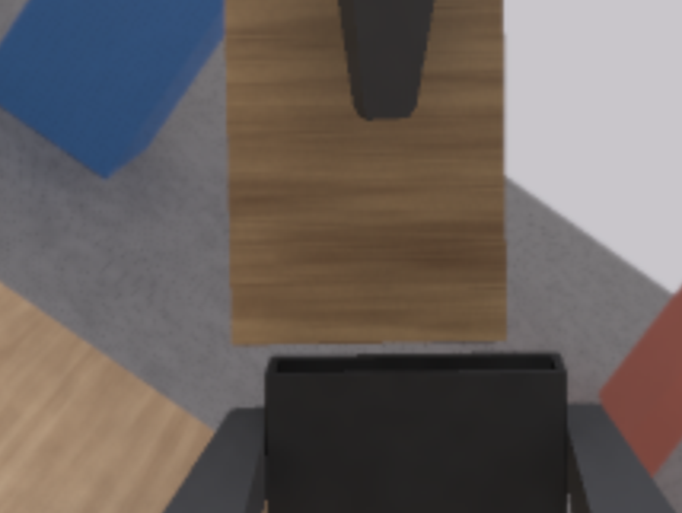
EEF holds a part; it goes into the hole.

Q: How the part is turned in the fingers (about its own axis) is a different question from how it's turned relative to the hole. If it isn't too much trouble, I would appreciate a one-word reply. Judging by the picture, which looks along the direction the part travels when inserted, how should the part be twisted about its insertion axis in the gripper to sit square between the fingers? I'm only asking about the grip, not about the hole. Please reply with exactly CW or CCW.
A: CCW
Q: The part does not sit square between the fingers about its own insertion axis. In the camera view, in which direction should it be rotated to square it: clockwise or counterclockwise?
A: Counterclockwise
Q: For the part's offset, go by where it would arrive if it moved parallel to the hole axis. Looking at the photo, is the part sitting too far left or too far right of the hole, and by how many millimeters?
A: Too far left, 6 mm
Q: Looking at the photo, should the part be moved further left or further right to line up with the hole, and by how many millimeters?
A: Further right, 6 mm
